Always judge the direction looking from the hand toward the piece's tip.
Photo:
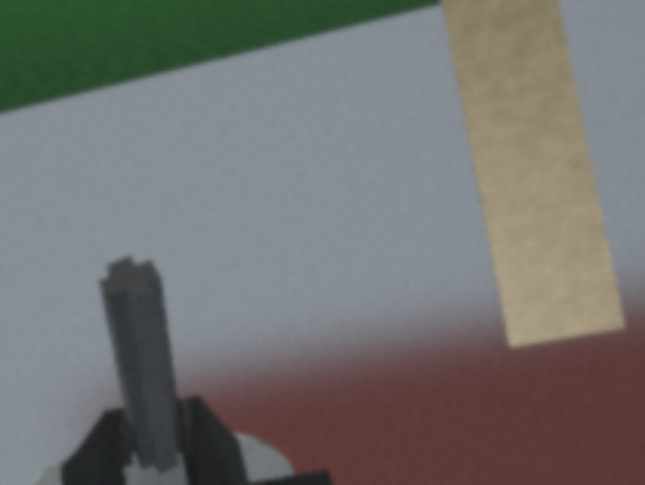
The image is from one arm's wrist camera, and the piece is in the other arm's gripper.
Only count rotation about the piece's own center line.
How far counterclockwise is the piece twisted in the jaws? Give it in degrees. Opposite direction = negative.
-16.3
